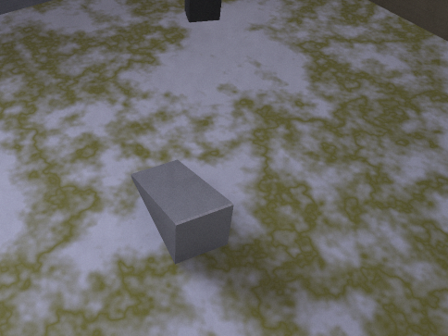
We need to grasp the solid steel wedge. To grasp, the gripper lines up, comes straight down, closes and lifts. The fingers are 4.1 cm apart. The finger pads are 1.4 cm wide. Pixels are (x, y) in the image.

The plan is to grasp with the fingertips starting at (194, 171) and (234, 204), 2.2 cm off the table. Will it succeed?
No.
